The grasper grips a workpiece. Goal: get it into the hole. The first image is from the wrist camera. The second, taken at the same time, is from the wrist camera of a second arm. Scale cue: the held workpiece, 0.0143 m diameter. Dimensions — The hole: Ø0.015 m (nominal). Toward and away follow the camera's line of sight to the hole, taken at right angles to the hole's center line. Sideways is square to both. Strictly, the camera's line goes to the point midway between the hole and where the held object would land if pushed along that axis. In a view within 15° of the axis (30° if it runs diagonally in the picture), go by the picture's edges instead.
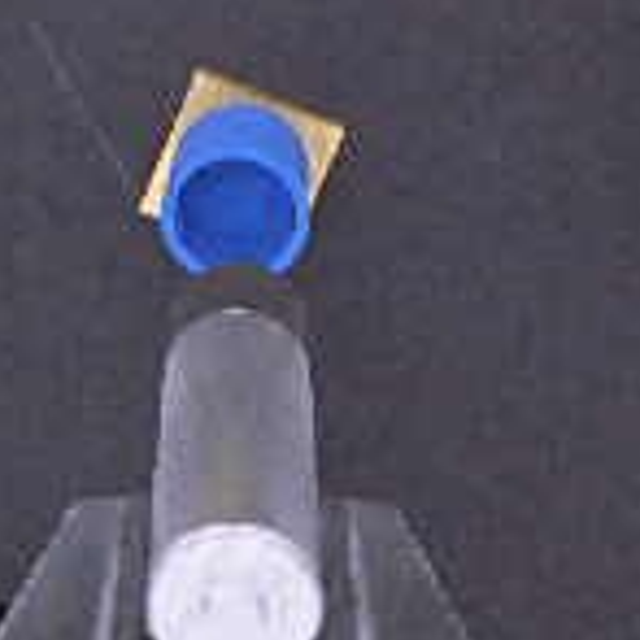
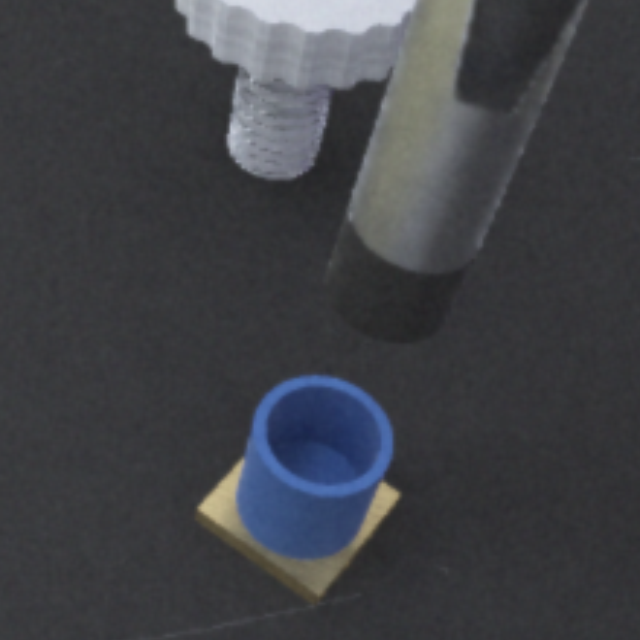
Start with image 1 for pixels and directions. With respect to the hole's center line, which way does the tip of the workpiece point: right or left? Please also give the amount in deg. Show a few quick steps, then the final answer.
Tip at [237, 321]
50 mm back along its center line: [233, 607]
If it were straight, that would be at [208, 583]
The difference has a component of 28.8 px right
At about 12.83 px/mm, that's 28.8 / 12.83 = 2.2 mm
Its tail end leans asin(2.2 / 50) = 3° that way, so its tip points left
=> Left, 3 degrees
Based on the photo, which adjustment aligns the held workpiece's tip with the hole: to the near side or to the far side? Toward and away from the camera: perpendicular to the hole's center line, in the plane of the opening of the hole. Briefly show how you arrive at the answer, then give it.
Image 1: tip at [237, 321], hole at [234, 216]
Image 2: tip at [386, 295], hole at [323, 434]
Let g be the gap along the axis, d the offset away from image 1's camera, and s the offset to the right in image 1
s ≈ 1.8 mm
In image 1 it looks 11.0 mm out along the axis: 0.35 g + 0.94 d - 0.01 s = 11.0
In image 2 it looks 16.8 mm out along the axis: 0.57 g - 0.04 d + 0.82 s = 16.8
Solving: g = 27.0 mm, d = 1.7 mm
=> Near side
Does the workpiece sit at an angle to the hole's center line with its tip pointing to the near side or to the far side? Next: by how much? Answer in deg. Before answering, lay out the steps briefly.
If it were straight, the workpiece would be seen about 24° from end-on
It's seen about 26° from end-on
Its tail end leans 26 - 24 = 2° to the far side, so its tip points to the near side
=> Near side, 2 degrees
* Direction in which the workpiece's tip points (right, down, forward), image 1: [0.01, -0.36, 0.93]
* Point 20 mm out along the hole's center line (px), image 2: [355, 338]
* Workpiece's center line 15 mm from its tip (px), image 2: [424, 200]
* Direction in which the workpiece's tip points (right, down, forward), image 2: [-0.08, 0.56, 0.83]
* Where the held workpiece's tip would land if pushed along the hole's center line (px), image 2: [340, 428]
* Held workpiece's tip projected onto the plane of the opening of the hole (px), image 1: [248, 231]
